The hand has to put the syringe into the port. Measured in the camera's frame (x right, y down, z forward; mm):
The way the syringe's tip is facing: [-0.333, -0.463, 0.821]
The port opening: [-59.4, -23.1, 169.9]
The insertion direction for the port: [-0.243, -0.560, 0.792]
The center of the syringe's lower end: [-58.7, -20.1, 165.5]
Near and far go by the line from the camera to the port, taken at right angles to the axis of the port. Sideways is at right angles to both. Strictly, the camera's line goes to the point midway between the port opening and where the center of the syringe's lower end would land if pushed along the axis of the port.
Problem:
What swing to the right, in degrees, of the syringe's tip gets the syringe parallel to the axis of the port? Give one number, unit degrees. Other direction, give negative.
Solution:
+4
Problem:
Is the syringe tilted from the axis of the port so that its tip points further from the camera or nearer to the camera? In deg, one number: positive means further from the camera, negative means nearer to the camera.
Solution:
+7
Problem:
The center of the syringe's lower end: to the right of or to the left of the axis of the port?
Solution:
Left
